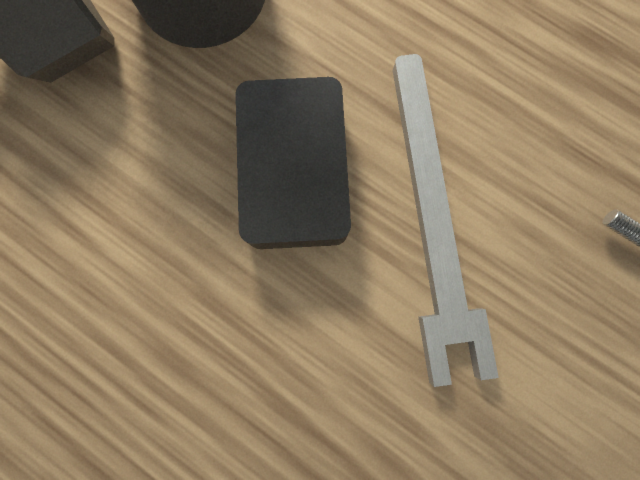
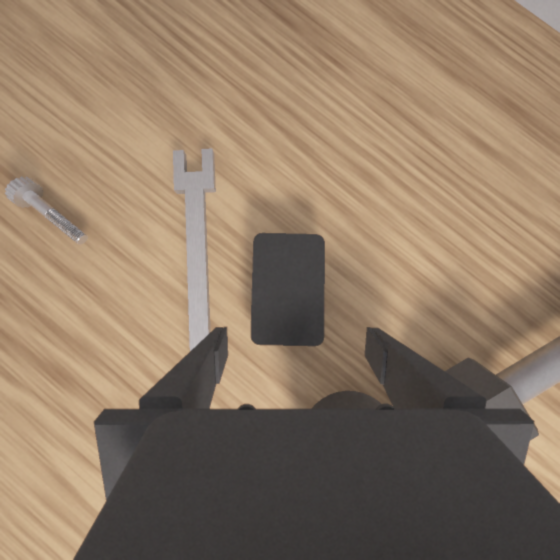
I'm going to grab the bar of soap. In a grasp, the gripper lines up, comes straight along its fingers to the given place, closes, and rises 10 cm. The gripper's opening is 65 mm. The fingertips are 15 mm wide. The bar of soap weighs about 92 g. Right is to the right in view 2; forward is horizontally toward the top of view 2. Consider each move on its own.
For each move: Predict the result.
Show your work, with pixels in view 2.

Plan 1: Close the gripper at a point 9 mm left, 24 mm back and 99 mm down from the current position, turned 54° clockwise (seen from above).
Open fingertips: (252, 326) and (301, 395)
Their height above the table: 12 mm
Way in: a finger hits the bar of soap at (250, 326).
Answer: A finger hits the bar of soap on the way in.

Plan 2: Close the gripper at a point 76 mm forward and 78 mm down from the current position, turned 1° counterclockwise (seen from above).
Open fingertips: (245, 228) and (332, 228)
Their height above the table: 32 mm
Way in: clear.
Between the pads: nothing. They close 5 mm short of it.
Answer: The fingers miss it, and close on air.

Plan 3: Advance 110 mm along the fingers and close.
Open fingertips: (248, 282) and (328, 282)
Their height above the table: 7 mm
Way in: clear.
The fingers overlap it by 22 mm from their tips.
Width at the pads: 54 mm
Once gripped, the pads press on it head-on.
Weight: about 92 g
Center of mass: (287, 289)
The pads can hold that.
Answer: It's held firmly, and lifts cleanly.

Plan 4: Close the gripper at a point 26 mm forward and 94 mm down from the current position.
Open fingertips: (247, 295) and (330, 296)
Their height above the table: 16 mm
Way in: clear.
The fingers overlap it by 12 mm from their tips.
Width at the pads: 54 mm
Once gripped, the pads press on it head-on.
Weight: about 92 g
Center of mass: (287, 289)
The pads can hold that.
Answer: It's held firmly, and lifts cleanly.

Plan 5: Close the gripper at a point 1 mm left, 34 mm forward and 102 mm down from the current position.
Open fingertips: (247, 286) and (327, 287)
Their height above the table: 9 mm
Way in: clear.
The fingers overlap it by 20 mm from their tips.
Width at the pads: 54 mm
Once gripped, the pads press on it head-on.
Weight: about 92 g
Center of mass: (287, 289)
The pads can hold that.
Answer: It's held firmly, and lifts cleanly.

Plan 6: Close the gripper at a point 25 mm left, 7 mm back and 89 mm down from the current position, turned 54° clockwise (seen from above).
Open fingertips: (230, 304) and (281, 375)
Their height above the table: 22 mm
Way in: clear.
The fingers overlap it by 4 mm from their tips.
They meet a corner or a slope.
That's too steep for friction to hold.
Answer: It slips out as the fingers close.

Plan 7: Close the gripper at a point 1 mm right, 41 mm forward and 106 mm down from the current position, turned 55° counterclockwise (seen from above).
Open fingertips: (266, 311) and (311, 247)
Their height above the table: 5 mm
Way in: a finger hits the bar of soap at (281, 323).
Answer: A finger hits the bar of soap on the way in.

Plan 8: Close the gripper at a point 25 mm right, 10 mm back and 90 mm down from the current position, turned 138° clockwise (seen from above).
Open fingertips: (290, 373) and (353, 315)
Their height above the table: 21 mm
Way in: clear.
The fingers overlap it by 7 mm from their tips.
They meet a corner or a slope.
That's too steep for friction to hold.
Answer: It slips out as the fingers close.
